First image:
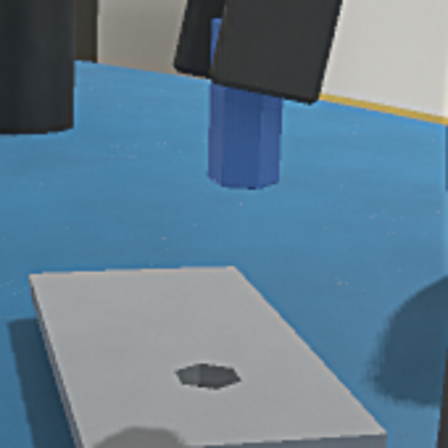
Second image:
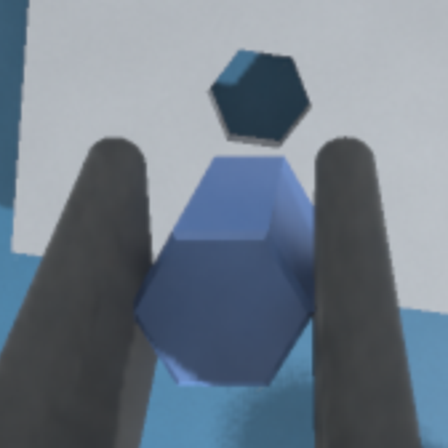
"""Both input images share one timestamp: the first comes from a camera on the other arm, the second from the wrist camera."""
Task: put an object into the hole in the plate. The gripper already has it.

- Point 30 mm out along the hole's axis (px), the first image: (214, 222)
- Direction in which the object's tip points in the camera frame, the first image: [-0.02, 0.88, 0.47]
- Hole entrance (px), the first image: (208, 376)
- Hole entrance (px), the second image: (259, 99)
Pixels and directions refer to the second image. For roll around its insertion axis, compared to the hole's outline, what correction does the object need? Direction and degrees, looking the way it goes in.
Clockwise 8°
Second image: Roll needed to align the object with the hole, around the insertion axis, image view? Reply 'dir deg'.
cw 8
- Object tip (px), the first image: (242, 181)
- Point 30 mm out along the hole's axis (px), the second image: (251, 145)
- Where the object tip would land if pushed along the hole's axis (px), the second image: (260, 140)
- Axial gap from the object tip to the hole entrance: 37.4 mm
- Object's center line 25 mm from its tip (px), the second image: (226, 292)
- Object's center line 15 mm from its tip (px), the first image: (246, 100)
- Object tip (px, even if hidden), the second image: (250, 214)
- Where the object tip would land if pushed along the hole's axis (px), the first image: (232, 373)
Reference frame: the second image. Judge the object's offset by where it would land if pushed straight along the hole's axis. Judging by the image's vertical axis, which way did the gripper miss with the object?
Down
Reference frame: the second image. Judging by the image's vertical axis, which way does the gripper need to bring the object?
Up
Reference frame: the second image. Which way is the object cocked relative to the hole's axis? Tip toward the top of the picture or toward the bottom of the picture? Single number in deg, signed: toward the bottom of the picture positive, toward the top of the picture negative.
1
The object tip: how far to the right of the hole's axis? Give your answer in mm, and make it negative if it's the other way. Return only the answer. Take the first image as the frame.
4.7
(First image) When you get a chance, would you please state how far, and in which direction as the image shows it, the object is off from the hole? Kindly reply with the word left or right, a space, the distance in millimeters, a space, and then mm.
right 4.7 mm
